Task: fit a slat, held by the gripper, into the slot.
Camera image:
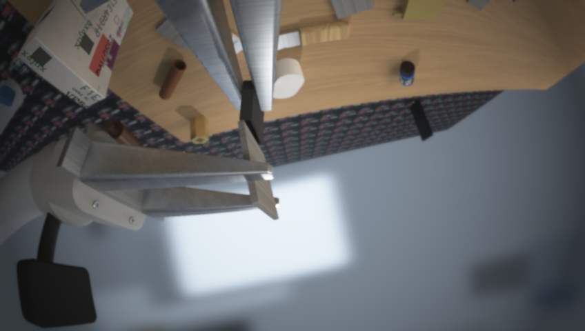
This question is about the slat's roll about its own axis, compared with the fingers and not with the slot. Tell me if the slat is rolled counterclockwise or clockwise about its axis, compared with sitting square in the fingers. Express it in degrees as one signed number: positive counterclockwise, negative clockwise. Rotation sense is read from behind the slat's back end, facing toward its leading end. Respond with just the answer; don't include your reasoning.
+9
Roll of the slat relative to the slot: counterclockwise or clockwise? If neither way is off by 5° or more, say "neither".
Counterclockwise
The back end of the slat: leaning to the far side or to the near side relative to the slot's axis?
Near side
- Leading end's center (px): [252, 140]
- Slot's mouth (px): [252, 133]
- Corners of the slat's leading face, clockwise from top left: [237, 121], [243, 119], [264, 154], [259, 156]
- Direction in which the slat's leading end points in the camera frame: [-0.25, -0.86, 0.45]
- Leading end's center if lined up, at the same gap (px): [252, 141]
